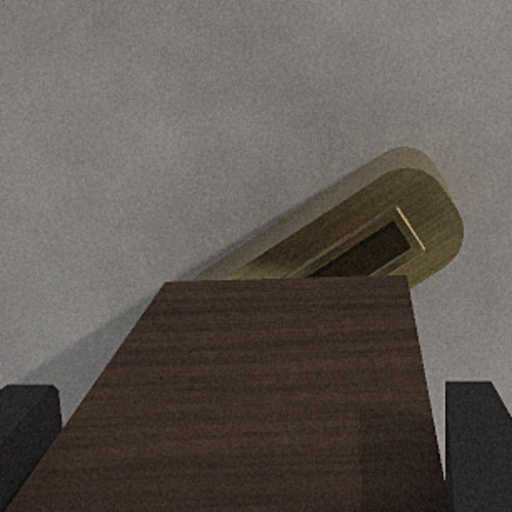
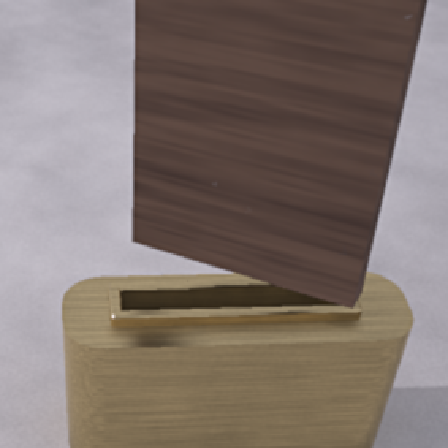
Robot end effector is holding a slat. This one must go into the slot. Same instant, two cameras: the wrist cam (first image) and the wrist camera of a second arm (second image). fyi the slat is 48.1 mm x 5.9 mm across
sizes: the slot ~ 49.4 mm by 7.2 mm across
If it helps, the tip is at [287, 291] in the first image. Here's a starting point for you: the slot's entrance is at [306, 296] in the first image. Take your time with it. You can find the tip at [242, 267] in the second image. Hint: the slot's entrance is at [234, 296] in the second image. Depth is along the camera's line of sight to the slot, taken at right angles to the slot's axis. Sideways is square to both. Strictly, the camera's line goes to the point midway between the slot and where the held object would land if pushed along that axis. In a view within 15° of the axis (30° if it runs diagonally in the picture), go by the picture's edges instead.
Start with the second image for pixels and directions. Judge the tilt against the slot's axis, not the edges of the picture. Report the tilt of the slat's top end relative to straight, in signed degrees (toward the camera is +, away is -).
-3°

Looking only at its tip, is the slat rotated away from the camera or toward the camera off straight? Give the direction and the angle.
Toward the camera, 3°

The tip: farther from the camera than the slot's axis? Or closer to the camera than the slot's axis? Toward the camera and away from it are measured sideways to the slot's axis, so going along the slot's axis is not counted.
Closer

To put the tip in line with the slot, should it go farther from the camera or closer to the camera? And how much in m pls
0.0052 m farther

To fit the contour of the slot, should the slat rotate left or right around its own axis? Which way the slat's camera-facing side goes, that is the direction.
Right

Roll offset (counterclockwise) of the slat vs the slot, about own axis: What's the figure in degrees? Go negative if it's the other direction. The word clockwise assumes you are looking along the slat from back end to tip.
-33

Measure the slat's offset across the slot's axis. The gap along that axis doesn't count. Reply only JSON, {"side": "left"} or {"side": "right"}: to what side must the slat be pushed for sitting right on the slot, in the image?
{"side": "left"}

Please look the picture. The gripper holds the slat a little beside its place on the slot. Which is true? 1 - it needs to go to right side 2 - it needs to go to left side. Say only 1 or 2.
2
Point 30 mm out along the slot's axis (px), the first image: [290, 346]
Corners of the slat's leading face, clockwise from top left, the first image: [165, 281], [406, 274], [406, 302], [166, 309]
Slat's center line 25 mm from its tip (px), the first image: [275, 341]
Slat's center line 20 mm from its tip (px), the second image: [252, 177]
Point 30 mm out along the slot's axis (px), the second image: [250, 173]
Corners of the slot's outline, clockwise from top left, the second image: [120, 288], [341, 283], [349, 303], [122, 309]
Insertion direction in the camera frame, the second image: [-0.03, 0.71, 0.70]
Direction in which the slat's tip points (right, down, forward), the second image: [-0.02, 0.75, 0.66]
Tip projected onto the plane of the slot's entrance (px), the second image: [236, 311]
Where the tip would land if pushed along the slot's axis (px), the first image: [294, 276]

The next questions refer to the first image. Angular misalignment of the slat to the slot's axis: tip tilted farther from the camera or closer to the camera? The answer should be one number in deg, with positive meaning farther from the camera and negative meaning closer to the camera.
-2

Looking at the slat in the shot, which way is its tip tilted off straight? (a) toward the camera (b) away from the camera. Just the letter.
a
